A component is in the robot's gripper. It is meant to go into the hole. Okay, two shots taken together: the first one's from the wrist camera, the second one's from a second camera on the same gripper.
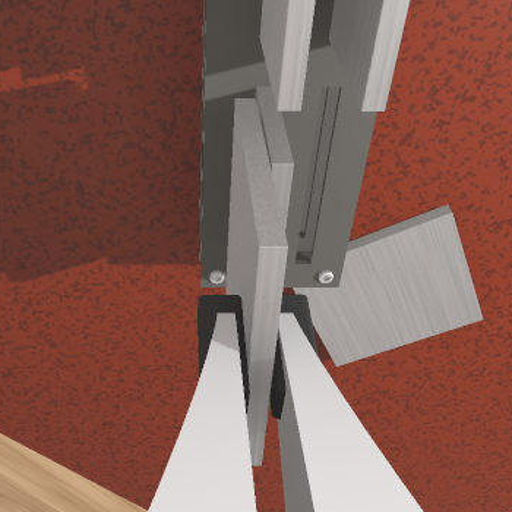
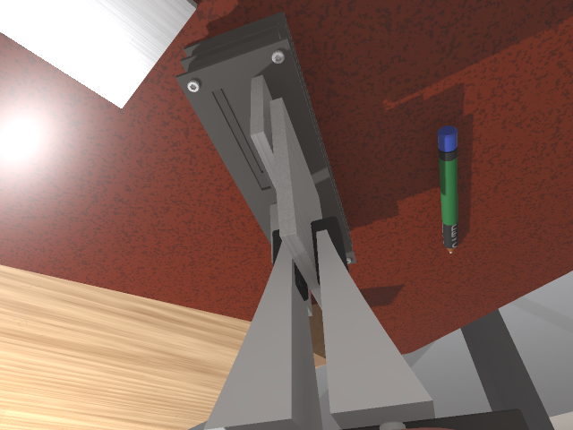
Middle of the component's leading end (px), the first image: (238, 204)
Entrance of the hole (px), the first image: (315, 185)
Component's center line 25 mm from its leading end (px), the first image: (245, 255)
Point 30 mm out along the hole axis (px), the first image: (332, 247)
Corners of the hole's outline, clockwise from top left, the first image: (321, 87), (341, 87), (310, 264), (294, 264)
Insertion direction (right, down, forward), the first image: [-0.02, -0.67, 0.74]
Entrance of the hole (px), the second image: (244, 145)
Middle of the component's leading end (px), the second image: (297, 154)
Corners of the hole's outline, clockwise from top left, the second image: (211, 91), (223, 87), (271, 188), (261, 190)
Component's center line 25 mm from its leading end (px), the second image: (302, 196)
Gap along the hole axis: 14.1 mm
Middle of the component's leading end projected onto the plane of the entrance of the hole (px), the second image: (295, 136)
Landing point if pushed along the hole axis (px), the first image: (235, 177)

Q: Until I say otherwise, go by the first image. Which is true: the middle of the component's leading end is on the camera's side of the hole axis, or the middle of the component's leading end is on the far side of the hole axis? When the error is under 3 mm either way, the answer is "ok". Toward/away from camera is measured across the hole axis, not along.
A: Camera's side

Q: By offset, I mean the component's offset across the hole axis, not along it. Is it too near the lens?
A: Yes

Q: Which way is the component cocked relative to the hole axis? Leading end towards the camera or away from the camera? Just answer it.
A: Away

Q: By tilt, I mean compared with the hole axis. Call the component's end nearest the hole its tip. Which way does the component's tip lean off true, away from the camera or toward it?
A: Away

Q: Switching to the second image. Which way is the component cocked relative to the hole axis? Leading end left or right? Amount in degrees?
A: 1° left
